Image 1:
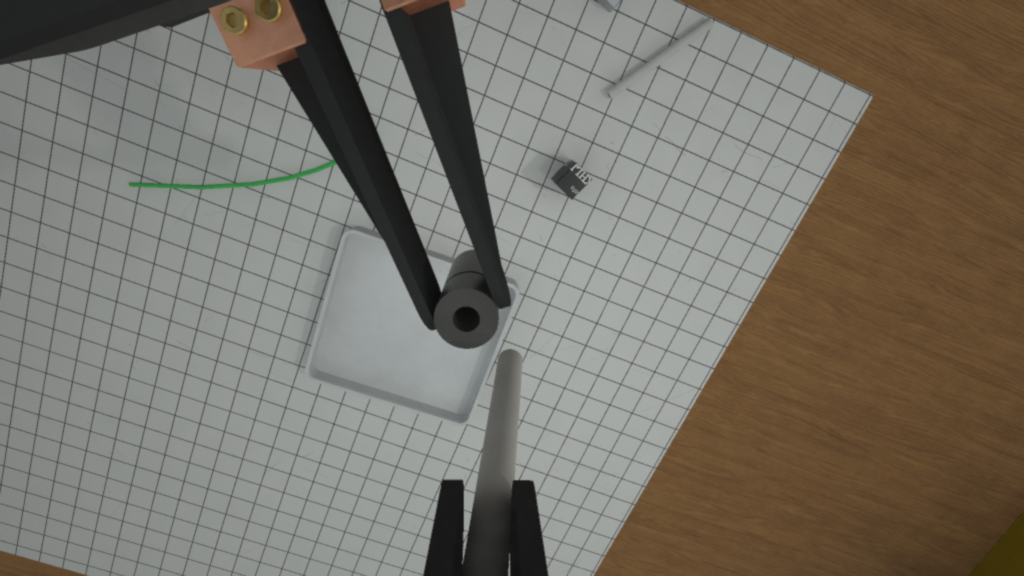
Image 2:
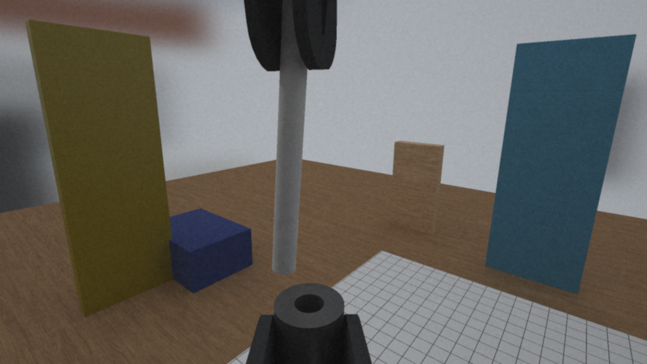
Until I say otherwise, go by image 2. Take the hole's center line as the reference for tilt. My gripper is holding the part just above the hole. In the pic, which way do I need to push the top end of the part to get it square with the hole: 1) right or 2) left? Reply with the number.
2

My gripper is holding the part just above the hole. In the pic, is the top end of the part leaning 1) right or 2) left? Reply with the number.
1

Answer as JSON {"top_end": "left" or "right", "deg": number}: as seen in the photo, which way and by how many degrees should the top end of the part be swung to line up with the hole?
{"top_end": "left", "deg": 4}

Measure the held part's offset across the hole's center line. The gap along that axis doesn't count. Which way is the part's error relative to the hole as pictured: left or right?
Left

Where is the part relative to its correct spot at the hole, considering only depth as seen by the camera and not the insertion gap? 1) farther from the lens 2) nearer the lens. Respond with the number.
1

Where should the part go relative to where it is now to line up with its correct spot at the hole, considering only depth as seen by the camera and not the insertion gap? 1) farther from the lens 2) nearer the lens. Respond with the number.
2

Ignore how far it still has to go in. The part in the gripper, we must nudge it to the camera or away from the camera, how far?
To the camera, 15.6 mm.
